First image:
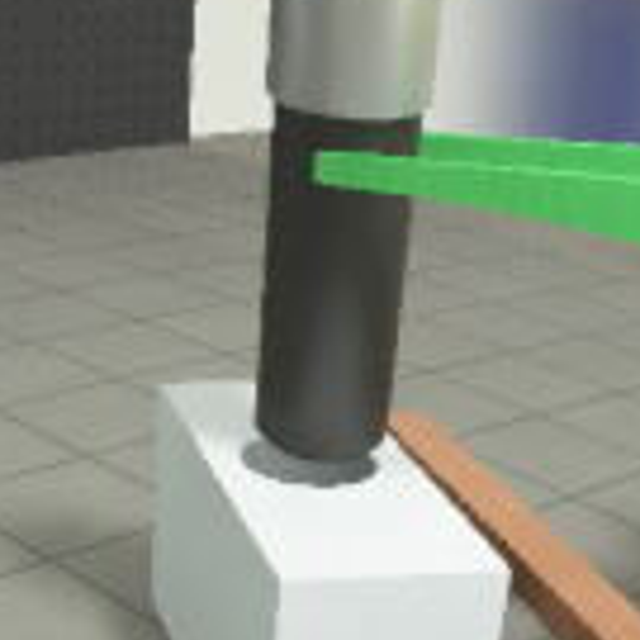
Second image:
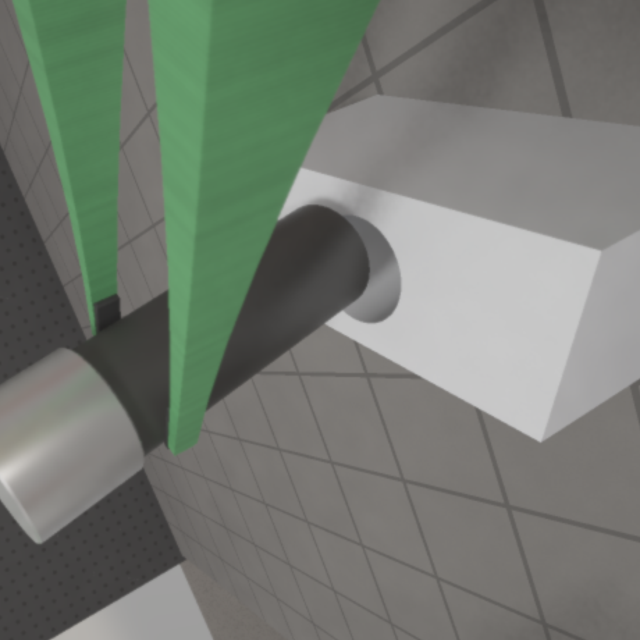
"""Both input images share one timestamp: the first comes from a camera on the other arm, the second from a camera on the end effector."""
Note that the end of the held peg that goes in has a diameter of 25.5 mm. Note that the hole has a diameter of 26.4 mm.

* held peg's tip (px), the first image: (319,433)
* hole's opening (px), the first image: (308,460)
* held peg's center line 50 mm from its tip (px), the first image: (341,190)
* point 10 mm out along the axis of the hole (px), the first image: (313,410)
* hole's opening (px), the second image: (356,271)
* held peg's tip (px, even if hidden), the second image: (328,253)
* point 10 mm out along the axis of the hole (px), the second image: (322,287)
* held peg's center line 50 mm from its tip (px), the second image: (168,362)
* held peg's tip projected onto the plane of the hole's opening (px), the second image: (338,248)
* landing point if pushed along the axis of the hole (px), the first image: (318,448)
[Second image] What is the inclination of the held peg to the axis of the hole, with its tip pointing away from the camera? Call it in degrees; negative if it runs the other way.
6
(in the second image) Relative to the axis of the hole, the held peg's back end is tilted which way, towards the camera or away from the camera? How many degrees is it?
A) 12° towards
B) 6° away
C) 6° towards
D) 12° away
C
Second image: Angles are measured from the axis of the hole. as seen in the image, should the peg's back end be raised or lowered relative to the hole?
it should be raised.
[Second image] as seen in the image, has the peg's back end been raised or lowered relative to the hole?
it's been lowered.
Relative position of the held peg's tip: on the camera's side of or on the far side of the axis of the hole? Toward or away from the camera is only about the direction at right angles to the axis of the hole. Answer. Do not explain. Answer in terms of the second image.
far side
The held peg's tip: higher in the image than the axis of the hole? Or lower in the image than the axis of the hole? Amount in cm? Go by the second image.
higher, 0.65 cm
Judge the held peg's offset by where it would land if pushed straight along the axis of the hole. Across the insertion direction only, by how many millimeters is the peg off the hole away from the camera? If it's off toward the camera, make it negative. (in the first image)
+6.9 mm
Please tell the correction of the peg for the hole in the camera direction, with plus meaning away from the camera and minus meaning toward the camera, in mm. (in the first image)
-6.9 mm
